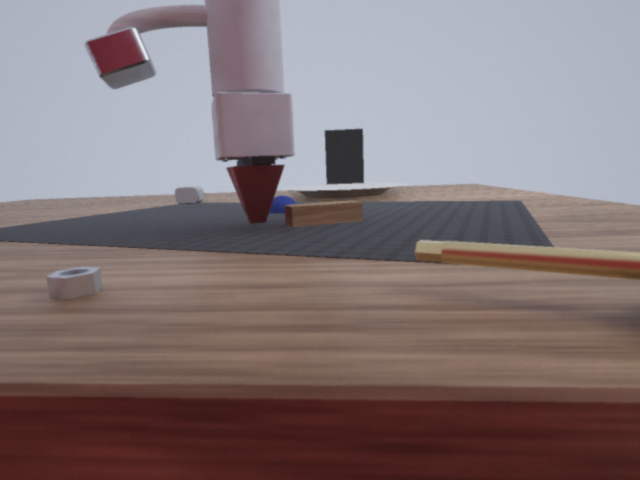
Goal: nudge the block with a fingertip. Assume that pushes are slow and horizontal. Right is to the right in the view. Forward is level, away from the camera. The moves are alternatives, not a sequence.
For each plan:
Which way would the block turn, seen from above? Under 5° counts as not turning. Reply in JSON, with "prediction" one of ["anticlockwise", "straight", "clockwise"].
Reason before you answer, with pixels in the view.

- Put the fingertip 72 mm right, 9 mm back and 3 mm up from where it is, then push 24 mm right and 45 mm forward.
Center of mass: (323, 213)
Path: (347, 216) to (370, 209)
Looking along the push, its line passes 27 mm right of the center of mass.
Pushing on the right turns it counterclockwise.
Answer: {"prediction": "anticlockwise"}

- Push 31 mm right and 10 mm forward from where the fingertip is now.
Center of mass: (323, 213)
Path: (257, 222) to (296, 219)
The line of the push goes through the center of mass.
That leaves almost no lever to turn it.
Answer: {"prediction": "straight"}

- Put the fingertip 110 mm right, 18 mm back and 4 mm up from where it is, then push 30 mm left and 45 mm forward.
Center of mass: (323, 213)
Path: (398, 215) to (354, 210)
Looking along the push, its line passes 28 mm right of the center of mass.
Pushing on the right turns it counterclockwise.
Answer: {"prediction": "anticlockwise"}

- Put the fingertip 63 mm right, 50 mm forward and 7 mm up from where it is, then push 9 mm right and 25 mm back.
Center of mass: (323, 213)
Path: (333, 205) to (345, 207)
Looking along the push, its line passes 20 mm left of the center of mass.
Pushing on the left turns it clockwise.
Answer: {"prediction": "clockwise"}

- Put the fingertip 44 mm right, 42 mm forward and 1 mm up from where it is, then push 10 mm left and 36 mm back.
Center of mass: (323, 213)
Path: (312, 214) to (299, 219)
Looking along the push, its line passes 16 mm right of the center of mass.
Pushing on the right turns it counterclockwise.
Answer: {"prediction": "anticlockwise"}

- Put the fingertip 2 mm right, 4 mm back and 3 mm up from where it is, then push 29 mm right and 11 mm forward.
Center of mass: (323, 213)
Path: (258, 219) to (295, 216)
The line of the push goes through the center of mass.
That leaves almost no lever to turn it.
Answer: {"prediction": "straight"}
